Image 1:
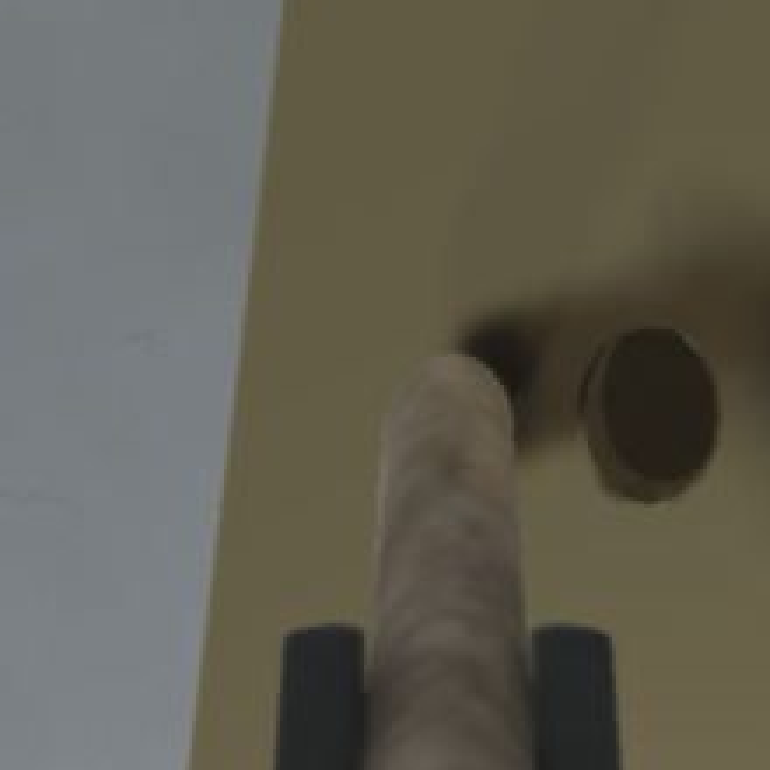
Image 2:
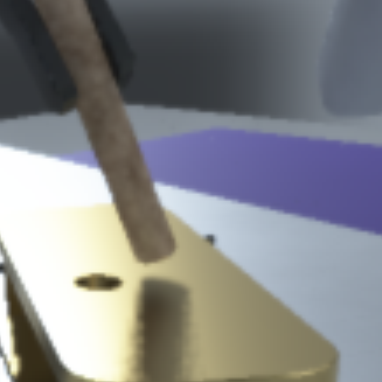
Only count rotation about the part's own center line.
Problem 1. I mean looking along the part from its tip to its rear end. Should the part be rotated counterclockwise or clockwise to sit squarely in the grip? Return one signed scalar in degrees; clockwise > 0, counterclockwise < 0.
8
